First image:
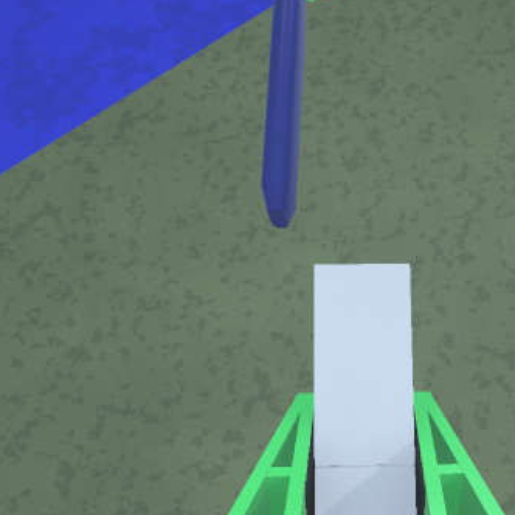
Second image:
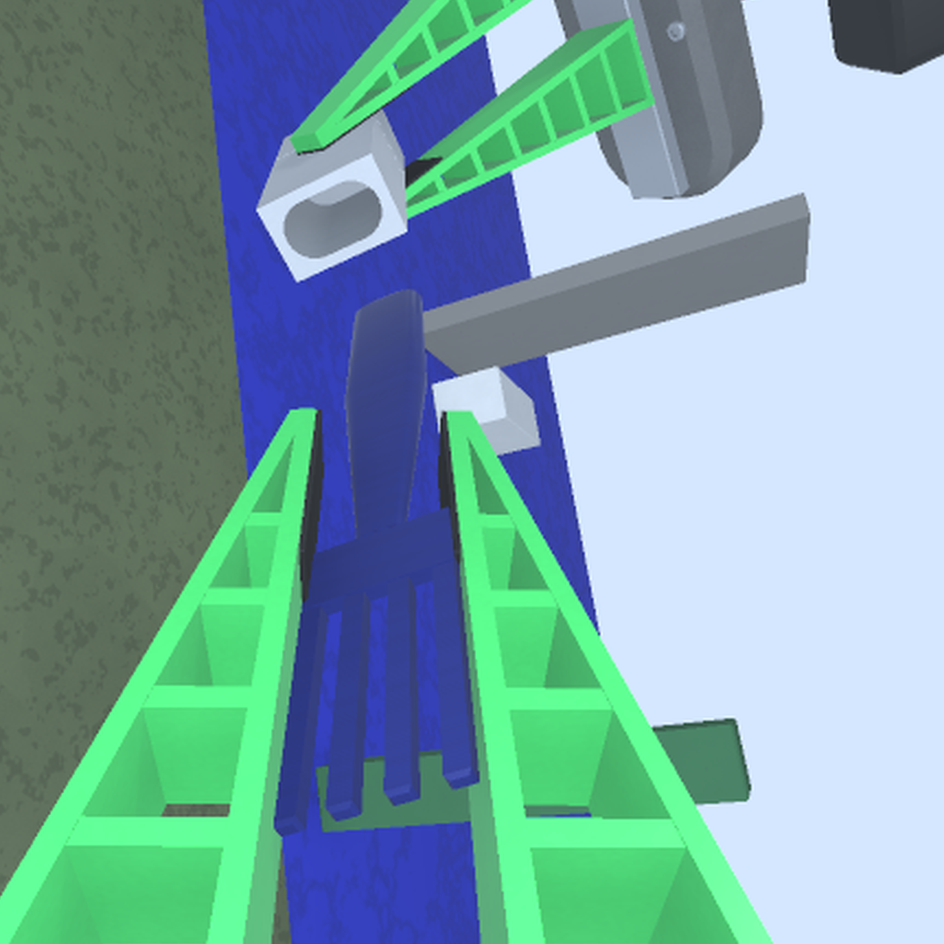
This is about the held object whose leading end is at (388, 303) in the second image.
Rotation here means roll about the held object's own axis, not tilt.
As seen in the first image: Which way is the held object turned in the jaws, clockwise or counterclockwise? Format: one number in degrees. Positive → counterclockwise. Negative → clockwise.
-24.4
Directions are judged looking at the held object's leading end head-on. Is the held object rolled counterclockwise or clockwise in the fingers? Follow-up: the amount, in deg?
24.4° clockwise
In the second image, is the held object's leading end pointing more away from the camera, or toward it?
Away
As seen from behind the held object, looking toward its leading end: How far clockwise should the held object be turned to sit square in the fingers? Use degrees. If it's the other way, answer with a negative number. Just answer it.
+24.4
